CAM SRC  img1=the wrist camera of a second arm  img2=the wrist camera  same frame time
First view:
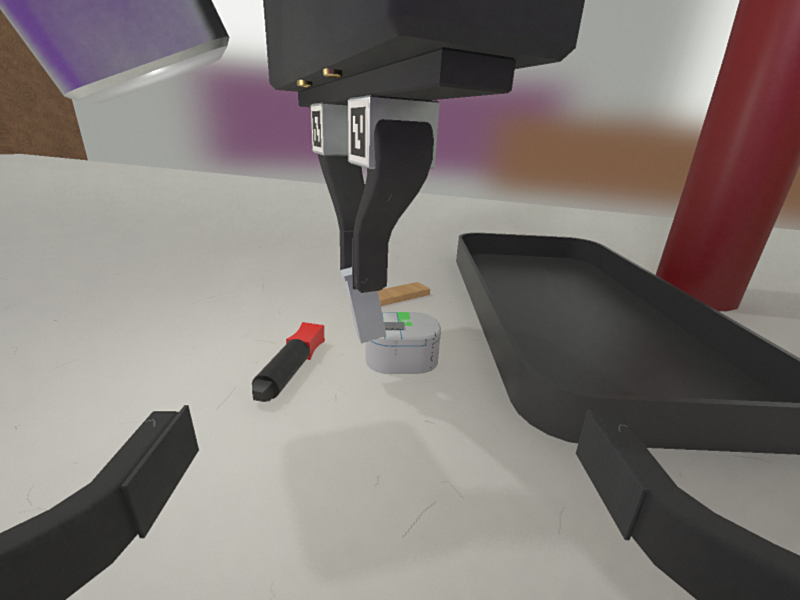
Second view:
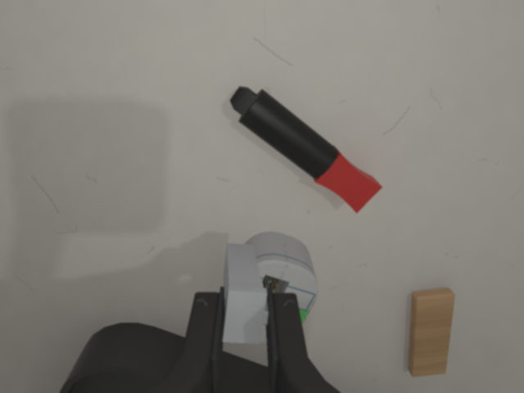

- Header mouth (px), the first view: x=392, y=326
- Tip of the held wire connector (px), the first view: x=371, y=336
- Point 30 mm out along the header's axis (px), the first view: x=395, y=261
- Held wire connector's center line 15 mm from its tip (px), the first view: x=364, y=302
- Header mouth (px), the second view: x=270, y=291
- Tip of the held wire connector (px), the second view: x=237, y=260
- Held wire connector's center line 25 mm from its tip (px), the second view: x=243, y=307
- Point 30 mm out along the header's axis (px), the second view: x=278, y=376
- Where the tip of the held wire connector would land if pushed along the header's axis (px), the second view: x=238, y=254
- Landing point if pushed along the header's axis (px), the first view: x=371, y=342
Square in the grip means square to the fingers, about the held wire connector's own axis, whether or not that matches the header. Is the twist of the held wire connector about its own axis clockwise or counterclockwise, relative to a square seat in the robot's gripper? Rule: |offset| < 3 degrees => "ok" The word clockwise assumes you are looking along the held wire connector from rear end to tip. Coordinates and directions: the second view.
Clockwise
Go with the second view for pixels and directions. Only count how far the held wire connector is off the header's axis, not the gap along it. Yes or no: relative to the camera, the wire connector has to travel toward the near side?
No
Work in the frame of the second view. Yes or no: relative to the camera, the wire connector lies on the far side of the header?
No
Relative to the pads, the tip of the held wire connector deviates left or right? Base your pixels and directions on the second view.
Left
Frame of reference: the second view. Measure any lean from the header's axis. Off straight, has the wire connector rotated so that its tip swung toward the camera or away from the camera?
Away from the camera
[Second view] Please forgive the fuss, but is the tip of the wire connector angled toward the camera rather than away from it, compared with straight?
No
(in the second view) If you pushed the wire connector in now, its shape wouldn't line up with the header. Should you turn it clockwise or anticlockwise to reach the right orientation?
Turn it clockwise.
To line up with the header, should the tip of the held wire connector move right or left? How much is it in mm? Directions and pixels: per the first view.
Right, 8.6 mm
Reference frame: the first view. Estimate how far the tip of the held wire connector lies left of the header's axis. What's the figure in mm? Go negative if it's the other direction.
+8.6
